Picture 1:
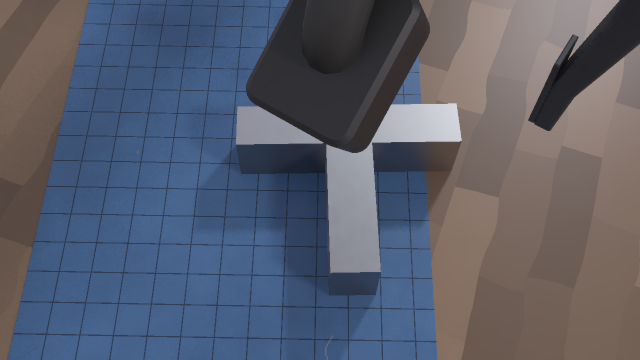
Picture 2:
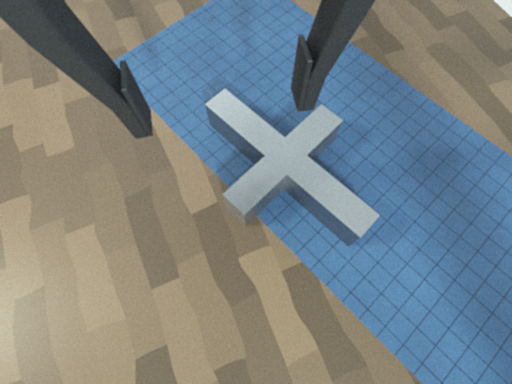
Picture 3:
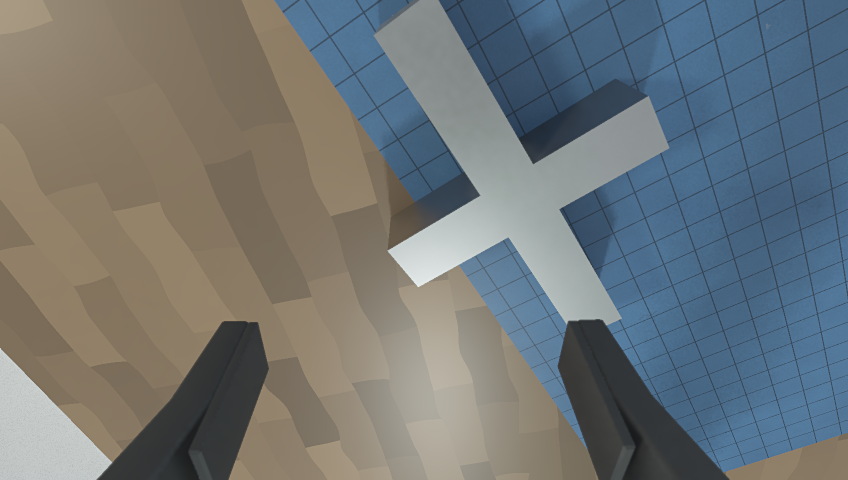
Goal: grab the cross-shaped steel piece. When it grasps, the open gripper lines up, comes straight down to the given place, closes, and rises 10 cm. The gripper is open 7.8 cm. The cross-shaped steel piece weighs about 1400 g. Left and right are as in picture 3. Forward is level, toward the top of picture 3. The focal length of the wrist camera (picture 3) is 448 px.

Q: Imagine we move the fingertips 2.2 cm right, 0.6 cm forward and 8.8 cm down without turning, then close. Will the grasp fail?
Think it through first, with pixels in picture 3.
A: Open fingertips: [372, 186] and [556, 186]
Their height above the table: 1.7 cm
Way in: a finger hits the cross-shaped steel piece at [565, 205].
Answer: Yes.
